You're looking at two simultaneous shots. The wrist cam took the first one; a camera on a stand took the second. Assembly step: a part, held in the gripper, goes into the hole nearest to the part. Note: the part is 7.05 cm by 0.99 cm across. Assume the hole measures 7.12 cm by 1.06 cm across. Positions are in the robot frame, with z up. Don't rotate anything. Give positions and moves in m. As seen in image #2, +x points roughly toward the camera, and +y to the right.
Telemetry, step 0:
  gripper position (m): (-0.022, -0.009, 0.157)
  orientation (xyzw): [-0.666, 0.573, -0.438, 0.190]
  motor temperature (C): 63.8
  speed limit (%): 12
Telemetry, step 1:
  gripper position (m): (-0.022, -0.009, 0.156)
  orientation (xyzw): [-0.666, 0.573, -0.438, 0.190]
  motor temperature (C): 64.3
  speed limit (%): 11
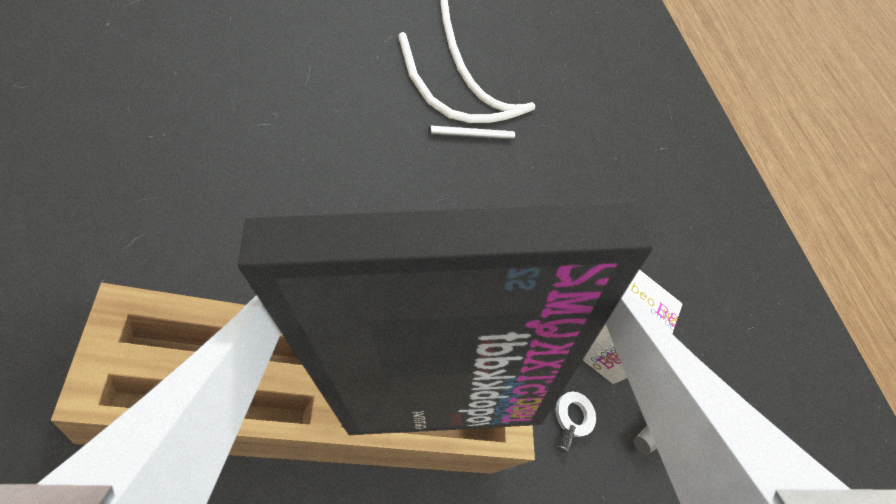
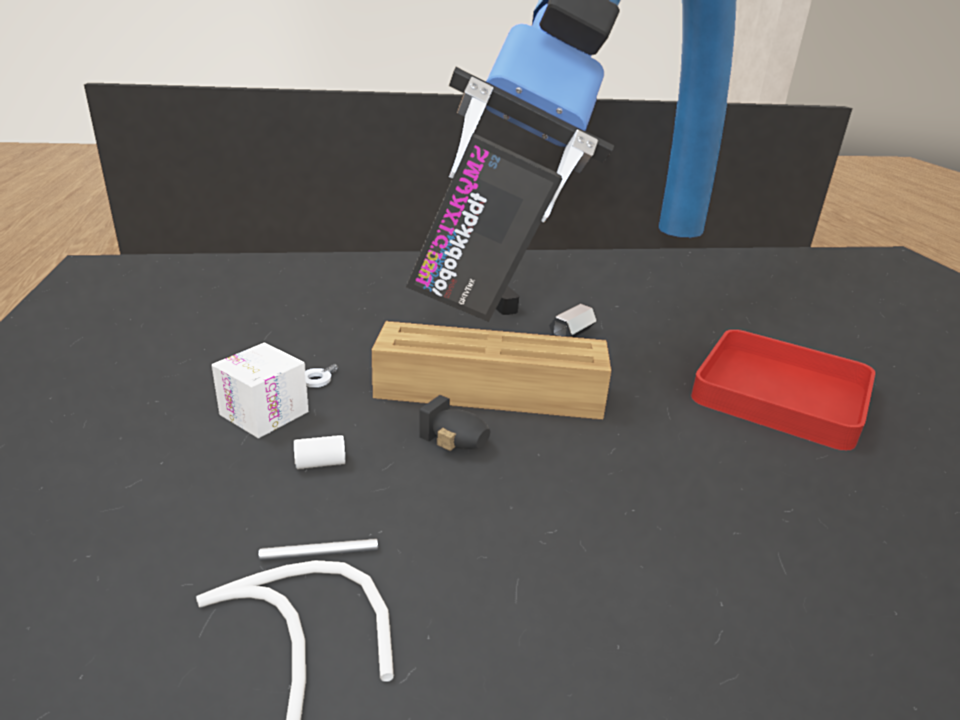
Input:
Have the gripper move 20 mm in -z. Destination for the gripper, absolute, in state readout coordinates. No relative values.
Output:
(-0.022, -0.009, 0.136)
